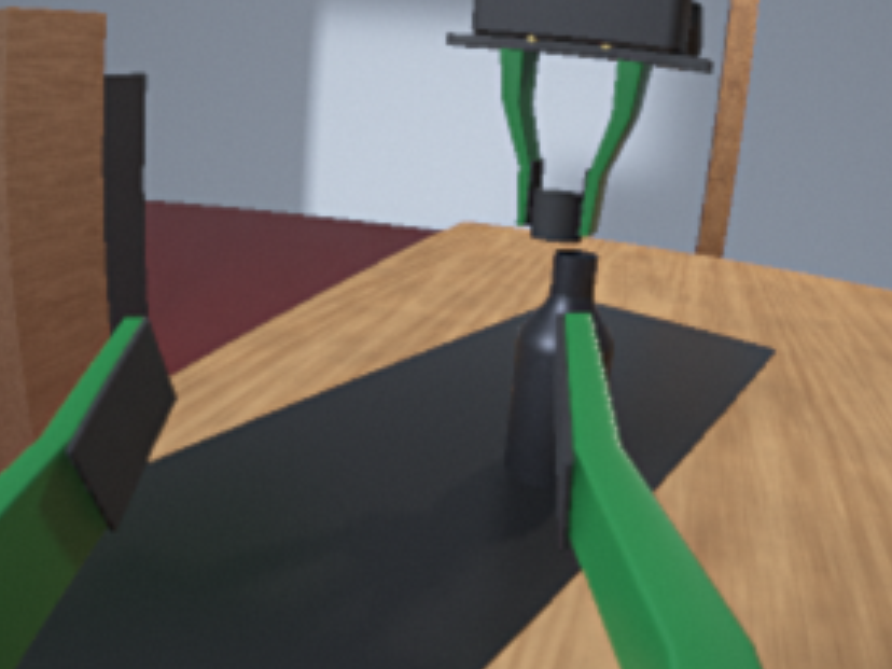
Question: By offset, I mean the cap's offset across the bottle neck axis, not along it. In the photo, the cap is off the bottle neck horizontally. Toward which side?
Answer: The left side
